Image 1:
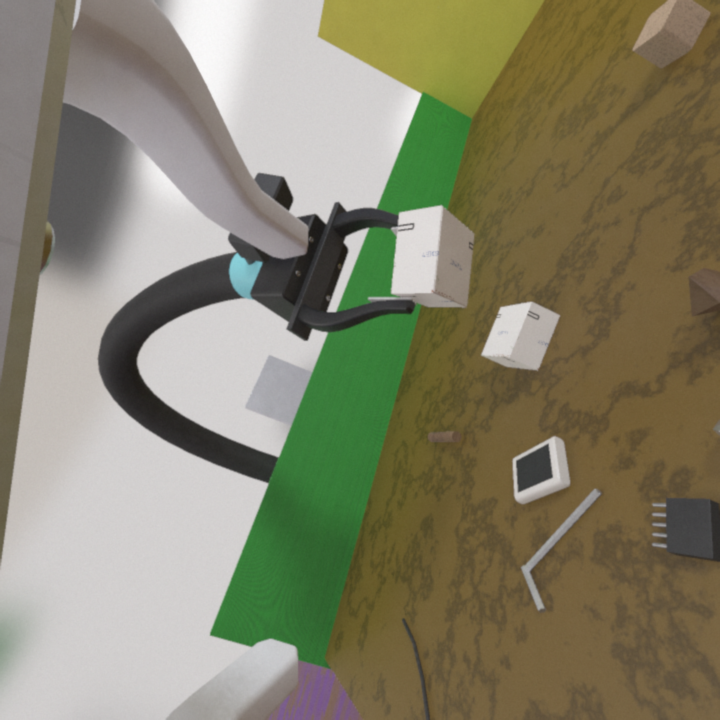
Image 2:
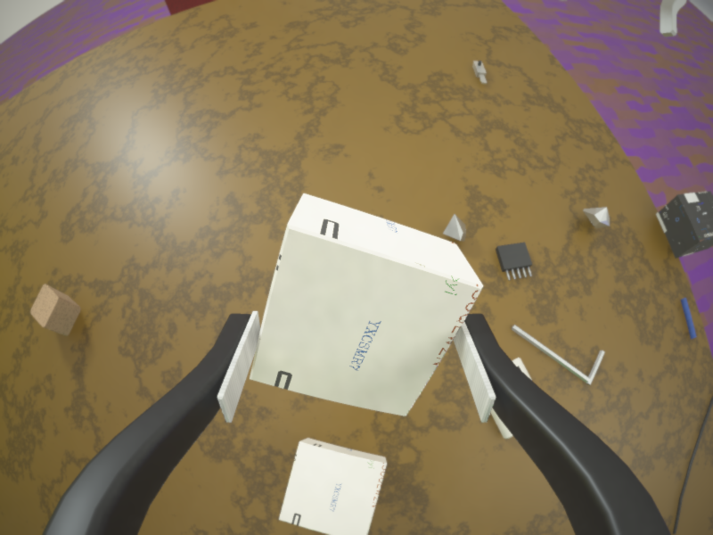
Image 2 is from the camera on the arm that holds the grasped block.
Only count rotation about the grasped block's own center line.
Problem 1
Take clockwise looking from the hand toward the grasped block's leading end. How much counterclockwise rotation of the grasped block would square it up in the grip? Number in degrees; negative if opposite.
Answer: +19
